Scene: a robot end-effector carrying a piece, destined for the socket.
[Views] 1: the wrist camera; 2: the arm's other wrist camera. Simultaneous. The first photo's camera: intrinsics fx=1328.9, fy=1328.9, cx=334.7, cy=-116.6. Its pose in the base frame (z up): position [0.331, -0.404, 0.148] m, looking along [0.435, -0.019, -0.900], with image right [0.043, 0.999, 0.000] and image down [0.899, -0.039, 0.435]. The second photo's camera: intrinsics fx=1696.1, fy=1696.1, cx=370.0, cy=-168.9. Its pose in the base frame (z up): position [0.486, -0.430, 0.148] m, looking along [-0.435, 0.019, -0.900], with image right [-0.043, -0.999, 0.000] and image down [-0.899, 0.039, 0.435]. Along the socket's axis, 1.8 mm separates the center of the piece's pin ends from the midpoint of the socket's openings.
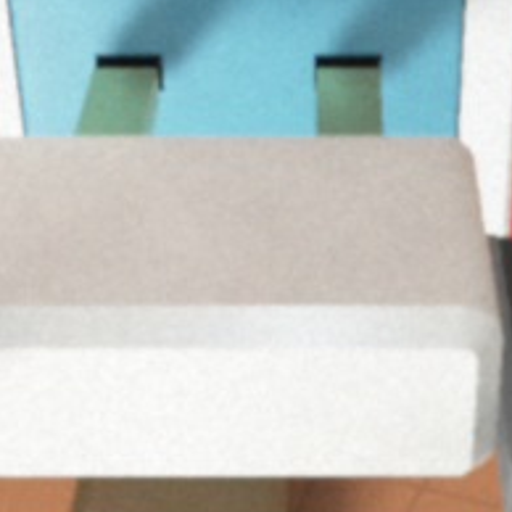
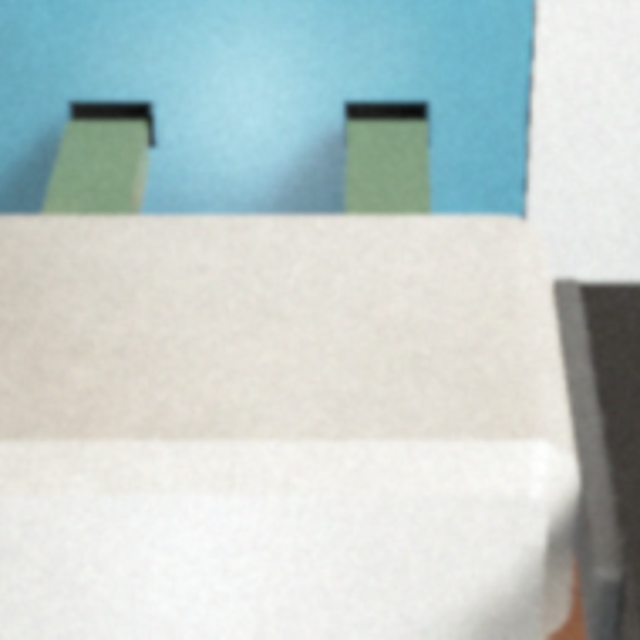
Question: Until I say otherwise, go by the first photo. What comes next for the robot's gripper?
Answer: It's lined up and straight, so guide it straight in.

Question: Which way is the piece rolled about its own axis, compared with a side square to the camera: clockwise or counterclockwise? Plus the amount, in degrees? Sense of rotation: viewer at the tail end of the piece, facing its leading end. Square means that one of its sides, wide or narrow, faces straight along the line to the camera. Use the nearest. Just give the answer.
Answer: counterclockwise, 7°
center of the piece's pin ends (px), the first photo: (237, 82)
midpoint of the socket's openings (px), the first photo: (238, 72)
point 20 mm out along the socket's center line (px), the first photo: (223, 201)
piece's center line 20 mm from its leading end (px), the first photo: (222, 214)
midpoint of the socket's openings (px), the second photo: (249, 124)
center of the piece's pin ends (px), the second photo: (248, 139)
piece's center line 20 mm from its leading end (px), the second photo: (229, 313)
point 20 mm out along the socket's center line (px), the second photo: (231, 294)
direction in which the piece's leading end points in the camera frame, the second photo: [0.00, -0.44, 0.90]
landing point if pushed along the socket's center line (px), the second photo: (249, 125)
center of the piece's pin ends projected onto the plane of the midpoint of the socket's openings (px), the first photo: (238, 72)

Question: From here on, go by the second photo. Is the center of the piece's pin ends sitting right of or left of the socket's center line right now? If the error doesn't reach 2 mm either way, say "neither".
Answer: neither

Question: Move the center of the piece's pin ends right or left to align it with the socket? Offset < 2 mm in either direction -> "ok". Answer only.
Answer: ok
